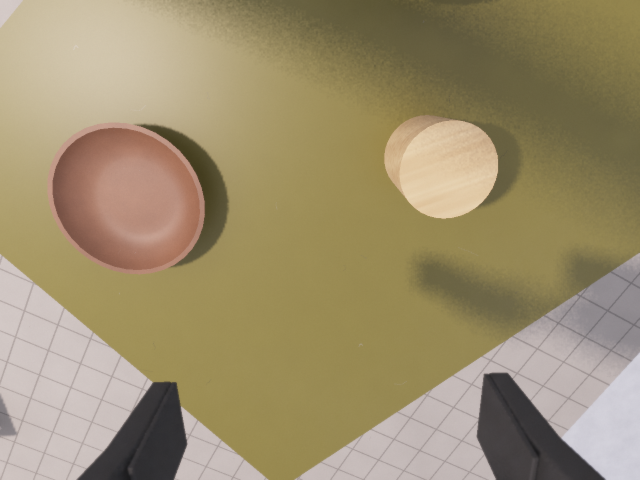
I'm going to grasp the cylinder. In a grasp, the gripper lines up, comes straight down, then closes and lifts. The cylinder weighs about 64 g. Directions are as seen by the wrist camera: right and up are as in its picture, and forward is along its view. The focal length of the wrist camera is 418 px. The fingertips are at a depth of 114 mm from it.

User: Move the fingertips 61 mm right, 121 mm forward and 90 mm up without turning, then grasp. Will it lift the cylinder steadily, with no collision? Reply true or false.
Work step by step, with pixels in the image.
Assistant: Open fingertips: (361, 163) and (506, 159)
Their height above the table: 31 mm
Way in: clear.
The fingers overlap it by 23 mm from their tips.
Width at the pads: 49 mm
Once gripped, the pads press on it head-on.
Weight: about 64 g
Center of mass: (434, 162), 2 mm horizontally from the middle of where it's gripped
The pads can hold that.
Answer: true
